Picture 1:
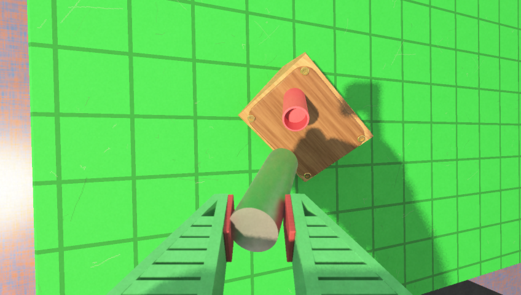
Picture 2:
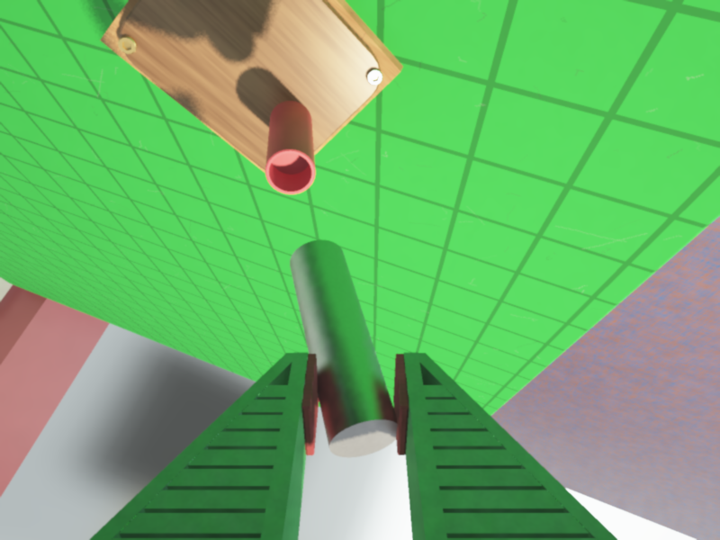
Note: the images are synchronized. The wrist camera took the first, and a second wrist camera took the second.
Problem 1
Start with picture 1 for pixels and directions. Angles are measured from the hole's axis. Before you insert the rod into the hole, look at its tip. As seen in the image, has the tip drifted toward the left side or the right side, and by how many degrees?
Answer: The right side, 7.7 degrees
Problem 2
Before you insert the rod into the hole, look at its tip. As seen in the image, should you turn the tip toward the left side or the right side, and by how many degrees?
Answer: The left side, 7.7 degrees
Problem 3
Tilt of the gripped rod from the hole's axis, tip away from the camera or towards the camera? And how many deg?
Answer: away, 8.5 degrees
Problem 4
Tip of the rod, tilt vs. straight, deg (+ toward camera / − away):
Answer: -8.5°
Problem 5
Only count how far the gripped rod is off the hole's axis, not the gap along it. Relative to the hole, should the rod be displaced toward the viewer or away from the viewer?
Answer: Toward the viewer
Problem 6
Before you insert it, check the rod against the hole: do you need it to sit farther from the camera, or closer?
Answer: Closer
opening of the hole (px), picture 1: [295, 119]
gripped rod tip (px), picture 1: [282, 163]
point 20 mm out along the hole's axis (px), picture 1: [296, 131]
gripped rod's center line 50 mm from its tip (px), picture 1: [254, 227]
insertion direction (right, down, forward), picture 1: [0.10, -0.46, 0.88]
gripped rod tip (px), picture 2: [317, 260]
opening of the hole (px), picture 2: [290, 173]
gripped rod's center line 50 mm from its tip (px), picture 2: [363, 431]
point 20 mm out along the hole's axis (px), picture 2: [290, 202]
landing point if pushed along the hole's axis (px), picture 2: [311, 167]
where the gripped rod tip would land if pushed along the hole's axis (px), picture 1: [283, 121]
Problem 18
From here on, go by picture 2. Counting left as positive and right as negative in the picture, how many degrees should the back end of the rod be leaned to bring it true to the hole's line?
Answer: 8.6°
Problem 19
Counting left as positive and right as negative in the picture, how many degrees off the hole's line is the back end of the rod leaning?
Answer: -8.6°
